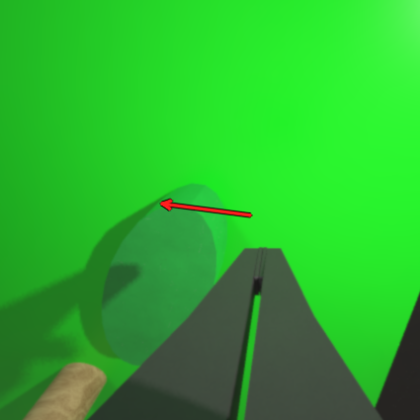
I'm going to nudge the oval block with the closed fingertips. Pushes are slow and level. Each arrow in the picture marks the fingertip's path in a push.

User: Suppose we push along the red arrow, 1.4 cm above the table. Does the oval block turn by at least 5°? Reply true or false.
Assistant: true
